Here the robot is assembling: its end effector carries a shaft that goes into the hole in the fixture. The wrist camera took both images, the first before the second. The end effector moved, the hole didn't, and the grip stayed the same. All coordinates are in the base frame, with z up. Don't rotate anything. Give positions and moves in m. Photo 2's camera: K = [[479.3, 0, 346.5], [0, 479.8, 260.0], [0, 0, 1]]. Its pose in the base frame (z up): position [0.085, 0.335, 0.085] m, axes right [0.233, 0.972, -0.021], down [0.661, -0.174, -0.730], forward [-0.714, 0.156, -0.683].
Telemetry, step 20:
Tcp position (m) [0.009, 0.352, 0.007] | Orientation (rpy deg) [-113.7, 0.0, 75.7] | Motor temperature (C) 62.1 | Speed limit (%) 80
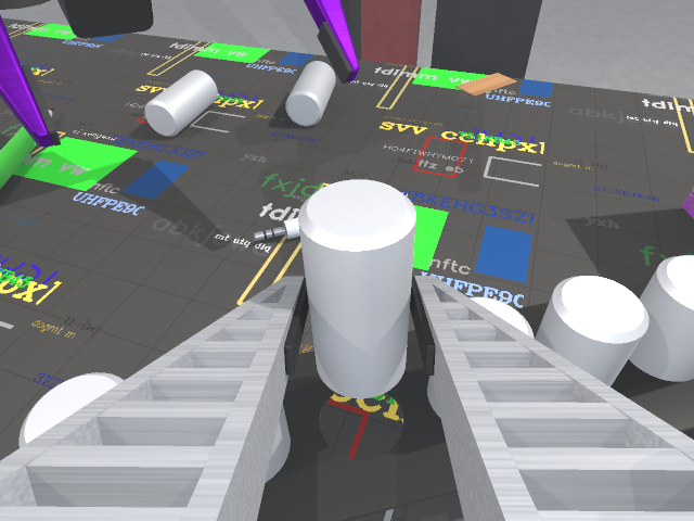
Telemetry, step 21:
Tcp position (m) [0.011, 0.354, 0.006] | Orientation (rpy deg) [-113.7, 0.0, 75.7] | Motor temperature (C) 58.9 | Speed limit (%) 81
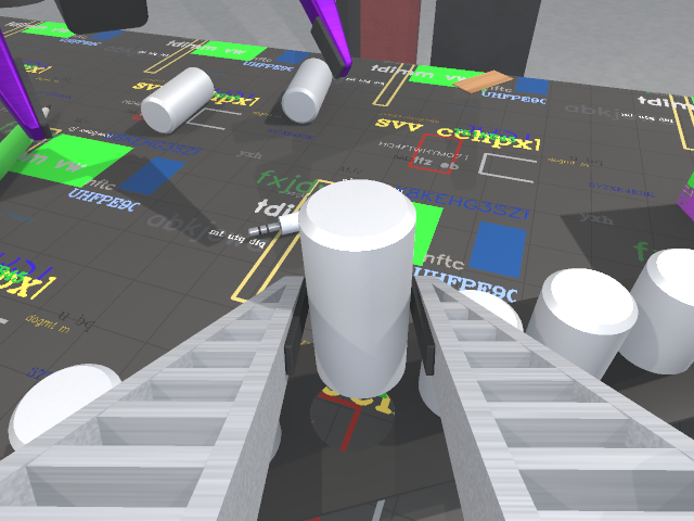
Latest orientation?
[-113.7, 0.0, 75.7]
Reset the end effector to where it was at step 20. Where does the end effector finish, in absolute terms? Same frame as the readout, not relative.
[0.009, 0.352, 0.007]
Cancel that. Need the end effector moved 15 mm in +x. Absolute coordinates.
[0.026, 0.354, 0.006]
